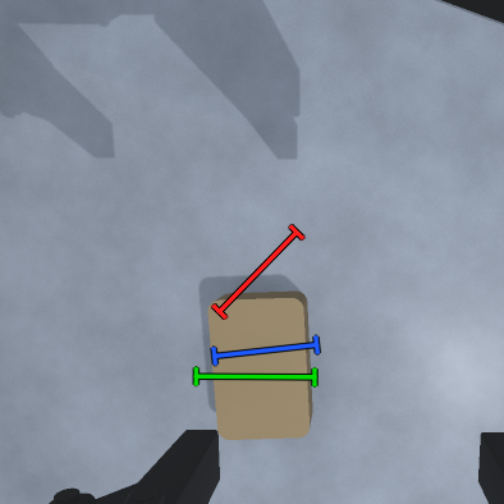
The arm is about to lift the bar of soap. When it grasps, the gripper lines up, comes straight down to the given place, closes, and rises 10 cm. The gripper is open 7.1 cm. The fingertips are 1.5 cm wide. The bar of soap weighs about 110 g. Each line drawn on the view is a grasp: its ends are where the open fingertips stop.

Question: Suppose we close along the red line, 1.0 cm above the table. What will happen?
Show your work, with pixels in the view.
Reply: Open fingertips: [219, 311] and [296, 232]
Way in: a finger hits the bar of soap at [221, 325].
Answer: A finger hits the bar of soap on the way in.
